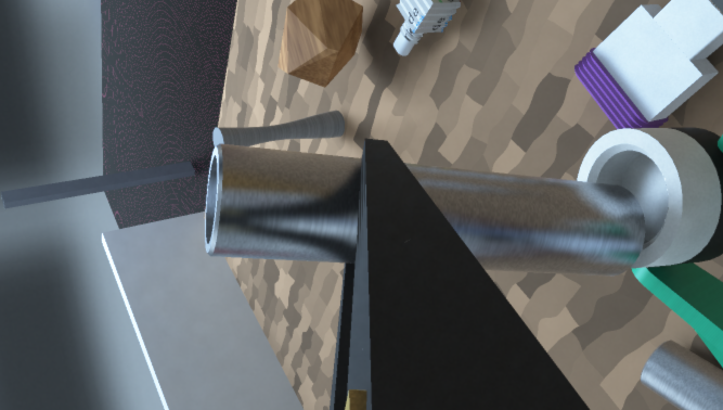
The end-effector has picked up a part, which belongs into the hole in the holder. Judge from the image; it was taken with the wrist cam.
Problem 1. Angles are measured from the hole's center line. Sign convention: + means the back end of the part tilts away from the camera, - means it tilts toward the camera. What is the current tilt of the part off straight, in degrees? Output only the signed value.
-2
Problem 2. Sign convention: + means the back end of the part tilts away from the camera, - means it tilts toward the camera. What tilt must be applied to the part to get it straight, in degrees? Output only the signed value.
+2
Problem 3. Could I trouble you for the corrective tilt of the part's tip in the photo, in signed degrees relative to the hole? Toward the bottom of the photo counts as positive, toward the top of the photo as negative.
-7°
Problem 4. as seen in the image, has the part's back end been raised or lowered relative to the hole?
it's been raised.
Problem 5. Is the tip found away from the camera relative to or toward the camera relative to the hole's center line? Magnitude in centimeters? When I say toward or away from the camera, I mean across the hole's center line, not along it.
Away, 0.5 cm
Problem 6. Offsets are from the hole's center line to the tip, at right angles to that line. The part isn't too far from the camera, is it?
Yes, it is.
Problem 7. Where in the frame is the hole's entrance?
(623, 198)
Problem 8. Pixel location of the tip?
(608, 230)
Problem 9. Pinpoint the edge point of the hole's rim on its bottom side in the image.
(627, 246)
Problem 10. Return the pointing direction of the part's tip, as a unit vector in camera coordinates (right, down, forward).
[0.96, 0.08, 0.28]
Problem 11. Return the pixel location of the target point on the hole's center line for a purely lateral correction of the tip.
(616, 198)
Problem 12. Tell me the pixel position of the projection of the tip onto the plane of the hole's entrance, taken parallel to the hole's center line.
(614, 229)
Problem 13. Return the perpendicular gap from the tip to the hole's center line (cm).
1.0 cm
